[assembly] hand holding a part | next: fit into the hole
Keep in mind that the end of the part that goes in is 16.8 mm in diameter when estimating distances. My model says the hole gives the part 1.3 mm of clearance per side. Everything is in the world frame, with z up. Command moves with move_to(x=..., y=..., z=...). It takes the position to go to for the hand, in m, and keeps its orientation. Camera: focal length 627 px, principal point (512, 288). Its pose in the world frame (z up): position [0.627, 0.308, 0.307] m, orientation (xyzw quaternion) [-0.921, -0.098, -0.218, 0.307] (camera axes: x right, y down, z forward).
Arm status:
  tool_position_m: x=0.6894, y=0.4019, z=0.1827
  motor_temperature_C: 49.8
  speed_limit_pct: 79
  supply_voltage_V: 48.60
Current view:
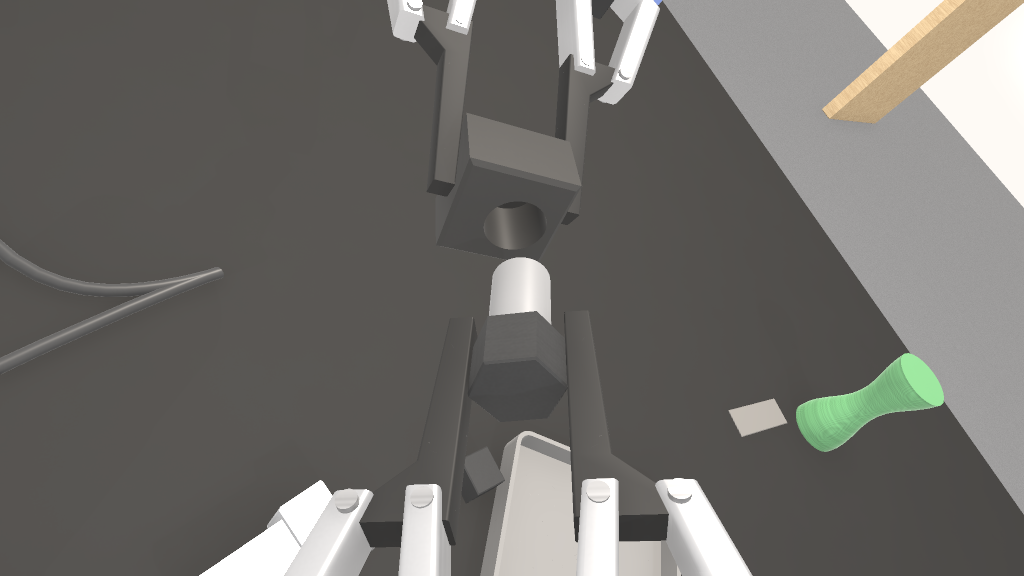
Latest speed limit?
79%
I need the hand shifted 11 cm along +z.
move_to(x=0.6894, y=0.4019, z=0.2927)
